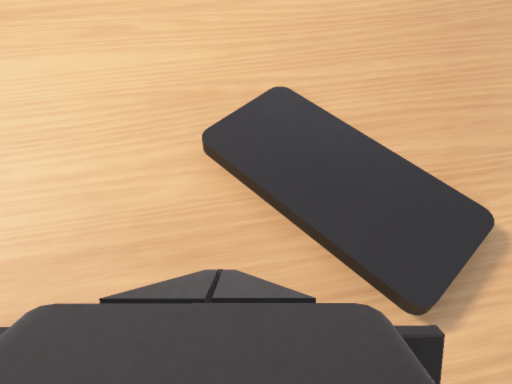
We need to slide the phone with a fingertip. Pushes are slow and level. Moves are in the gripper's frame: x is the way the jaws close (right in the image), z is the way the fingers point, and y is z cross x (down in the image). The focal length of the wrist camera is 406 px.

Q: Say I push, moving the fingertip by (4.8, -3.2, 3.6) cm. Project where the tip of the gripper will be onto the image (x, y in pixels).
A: (324, 188)

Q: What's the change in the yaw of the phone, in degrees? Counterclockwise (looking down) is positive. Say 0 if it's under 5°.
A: 0
